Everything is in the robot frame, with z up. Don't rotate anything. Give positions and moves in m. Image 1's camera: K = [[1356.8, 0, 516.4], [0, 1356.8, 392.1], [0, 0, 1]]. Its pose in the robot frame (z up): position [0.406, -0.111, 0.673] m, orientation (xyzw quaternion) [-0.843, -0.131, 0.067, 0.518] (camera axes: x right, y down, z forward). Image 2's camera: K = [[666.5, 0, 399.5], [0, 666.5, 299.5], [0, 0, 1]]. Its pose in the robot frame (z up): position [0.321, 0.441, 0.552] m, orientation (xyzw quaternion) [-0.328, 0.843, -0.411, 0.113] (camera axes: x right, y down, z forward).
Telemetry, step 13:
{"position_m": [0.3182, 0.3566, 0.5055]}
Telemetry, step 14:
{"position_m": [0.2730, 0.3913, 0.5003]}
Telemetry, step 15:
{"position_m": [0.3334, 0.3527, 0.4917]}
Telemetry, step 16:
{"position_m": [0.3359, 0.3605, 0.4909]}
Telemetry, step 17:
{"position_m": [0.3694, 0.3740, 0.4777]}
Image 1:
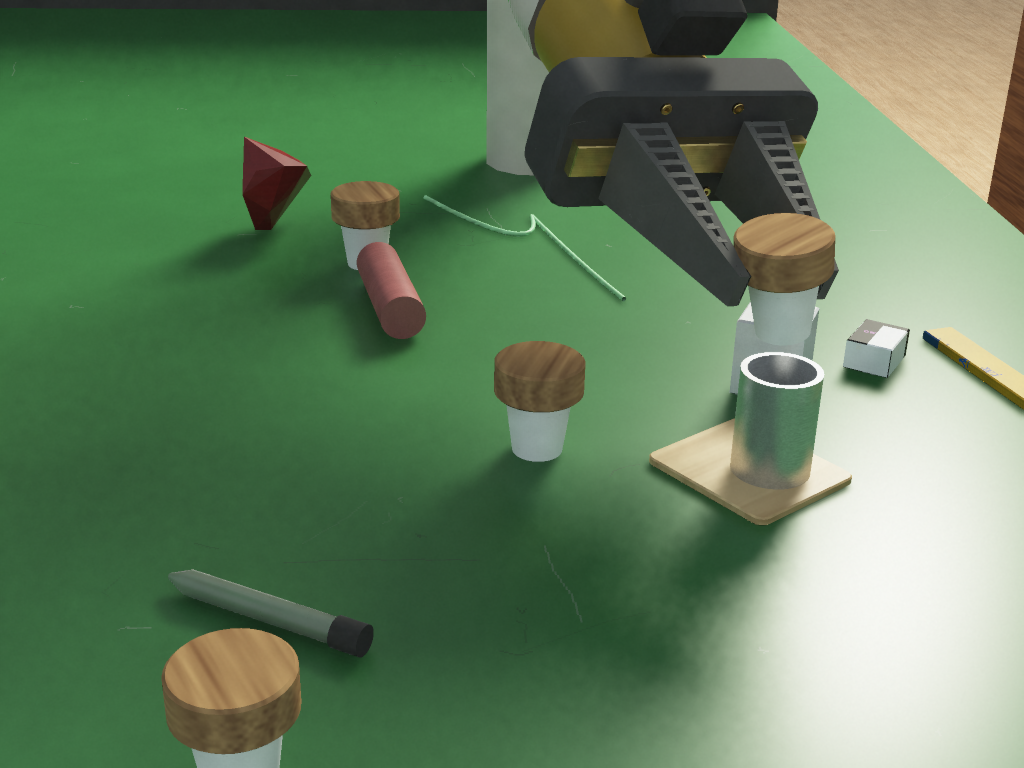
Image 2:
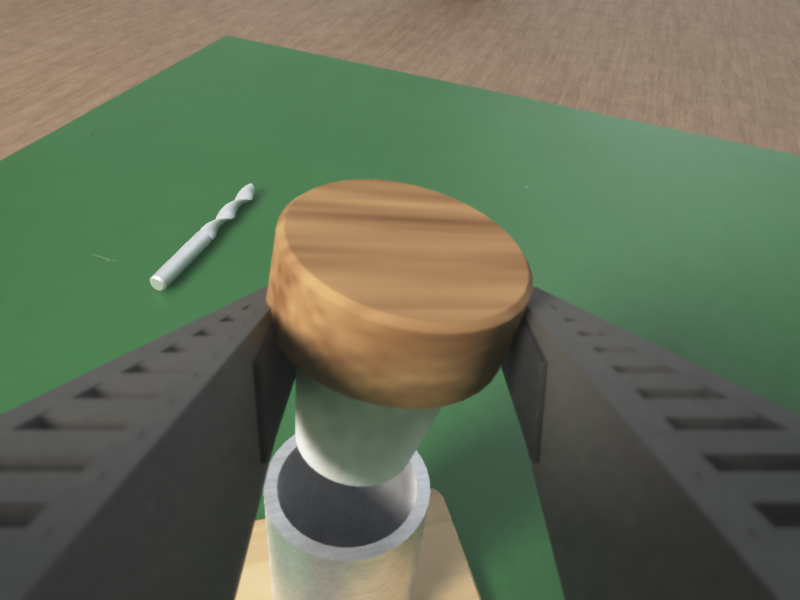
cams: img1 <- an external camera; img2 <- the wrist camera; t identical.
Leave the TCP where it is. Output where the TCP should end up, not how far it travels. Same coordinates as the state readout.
[0.3694, 0.3740, 0.4777]
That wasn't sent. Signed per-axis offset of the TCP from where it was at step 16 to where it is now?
[0.0335, 0.0135, -0.0132]
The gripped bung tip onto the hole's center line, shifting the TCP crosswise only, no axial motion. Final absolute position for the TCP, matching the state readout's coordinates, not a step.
[0.3710, 0.3734, 0.4777]
